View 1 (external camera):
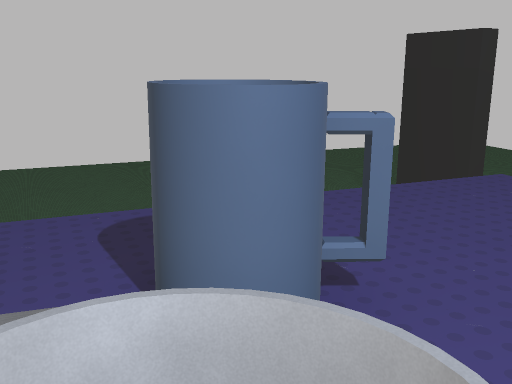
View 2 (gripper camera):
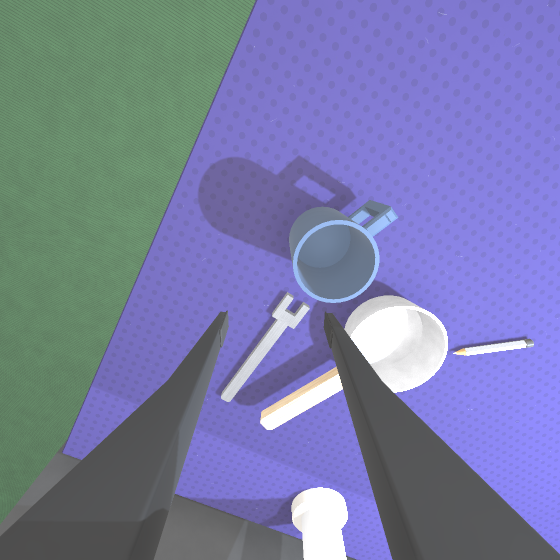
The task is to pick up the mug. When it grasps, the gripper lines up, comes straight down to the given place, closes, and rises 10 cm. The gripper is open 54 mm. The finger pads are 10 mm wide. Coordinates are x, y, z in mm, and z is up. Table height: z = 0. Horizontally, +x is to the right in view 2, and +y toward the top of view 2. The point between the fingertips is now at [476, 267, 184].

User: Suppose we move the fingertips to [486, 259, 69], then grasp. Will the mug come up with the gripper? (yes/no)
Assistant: yes

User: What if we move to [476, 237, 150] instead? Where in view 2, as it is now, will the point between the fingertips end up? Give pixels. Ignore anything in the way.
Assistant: [276, 335]

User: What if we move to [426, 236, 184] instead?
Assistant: [192, 366]
